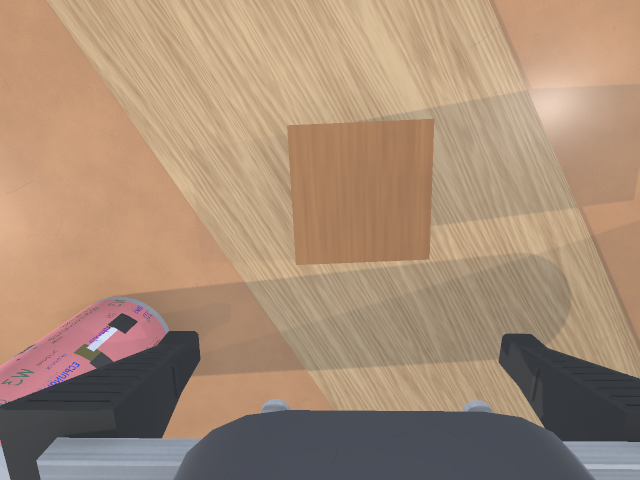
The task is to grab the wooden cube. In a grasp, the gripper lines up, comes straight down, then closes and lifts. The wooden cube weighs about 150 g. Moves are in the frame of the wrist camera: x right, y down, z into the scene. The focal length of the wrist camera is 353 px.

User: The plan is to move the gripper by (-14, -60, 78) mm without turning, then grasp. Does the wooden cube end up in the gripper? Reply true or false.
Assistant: false
